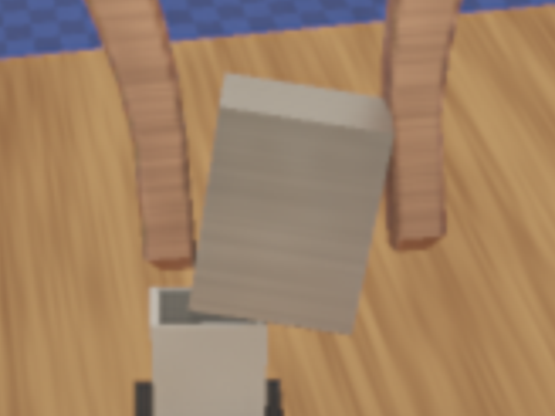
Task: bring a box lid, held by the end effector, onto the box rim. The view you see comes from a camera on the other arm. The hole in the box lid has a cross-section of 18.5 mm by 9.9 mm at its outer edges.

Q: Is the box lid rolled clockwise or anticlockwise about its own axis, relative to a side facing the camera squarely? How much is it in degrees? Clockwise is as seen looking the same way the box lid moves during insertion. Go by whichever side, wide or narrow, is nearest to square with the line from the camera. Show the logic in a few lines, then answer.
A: Across its bottom, its midline runs from [192, 288] to [350, 313]
Square to the camera, that would run from [192, 286] to [350, 315]
So it's rolled about 3° anticlockwise
Answer: 3° anticlockwise

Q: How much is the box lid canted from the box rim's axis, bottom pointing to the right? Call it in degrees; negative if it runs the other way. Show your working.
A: Bottom at [271, 300]
20 mm back along its center line: [294, 171]
If it were straight, that would be at [275, 191]
The difference has a component of 19.5 px to the right
At about 7.48 px/mm, that's 19.5 / 7.48 = 2.6 mm
Its back end leans asin(2.6 / 20) = 7° that way, so its bottom points to the left
Answer: -7

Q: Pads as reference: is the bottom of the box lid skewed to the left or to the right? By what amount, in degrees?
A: 12° left

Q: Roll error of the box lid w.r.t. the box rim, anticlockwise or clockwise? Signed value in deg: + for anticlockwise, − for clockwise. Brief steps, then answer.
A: Across its bottom, its midline runs from [192, 288] to [350, 313]
Matched to the box rim, that would run from [191, 292] to [349, 309]
So it's rolled about 7° clockwise
Answer: -7

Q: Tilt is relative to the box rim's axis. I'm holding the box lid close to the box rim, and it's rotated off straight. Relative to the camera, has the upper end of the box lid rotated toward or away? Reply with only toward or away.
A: away

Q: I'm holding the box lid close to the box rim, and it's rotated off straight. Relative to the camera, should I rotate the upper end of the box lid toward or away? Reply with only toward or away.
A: toward

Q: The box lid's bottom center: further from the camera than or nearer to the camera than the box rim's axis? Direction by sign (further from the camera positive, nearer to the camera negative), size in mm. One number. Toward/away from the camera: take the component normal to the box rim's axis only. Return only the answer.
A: -3.7

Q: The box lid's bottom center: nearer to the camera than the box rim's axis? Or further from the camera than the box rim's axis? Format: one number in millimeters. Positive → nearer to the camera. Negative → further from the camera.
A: 3.7

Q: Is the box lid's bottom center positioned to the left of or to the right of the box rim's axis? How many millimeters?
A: 8.9 mm right

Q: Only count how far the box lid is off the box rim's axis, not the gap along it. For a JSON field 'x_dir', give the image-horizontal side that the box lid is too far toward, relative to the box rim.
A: right

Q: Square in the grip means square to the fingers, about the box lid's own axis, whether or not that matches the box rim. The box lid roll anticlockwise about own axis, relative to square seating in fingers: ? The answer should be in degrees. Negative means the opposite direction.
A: -7
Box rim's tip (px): [208, 306]
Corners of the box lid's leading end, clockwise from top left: [195, 267], [348, 291], [351, 337], [187, 311]
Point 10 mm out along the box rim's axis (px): [208, 255]
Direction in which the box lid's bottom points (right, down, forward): [-0.14, 0.90, 0.41]
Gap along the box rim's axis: 4.8 mm
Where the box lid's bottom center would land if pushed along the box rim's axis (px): [270, 325]
